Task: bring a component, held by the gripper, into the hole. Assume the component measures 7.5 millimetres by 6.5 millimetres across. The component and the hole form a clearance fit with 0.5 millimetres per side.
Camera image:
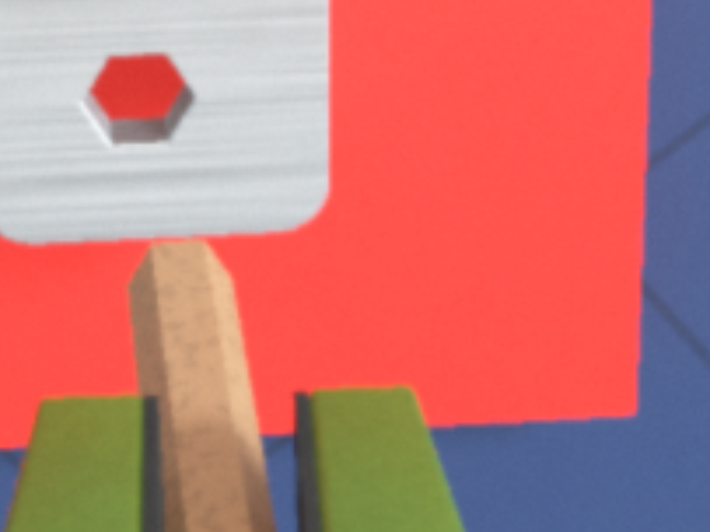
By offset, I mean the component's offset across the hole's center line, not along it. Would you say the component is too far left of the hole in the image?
No
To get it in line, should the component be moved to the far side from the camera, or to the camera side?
To the camera side, 5.0 mm.
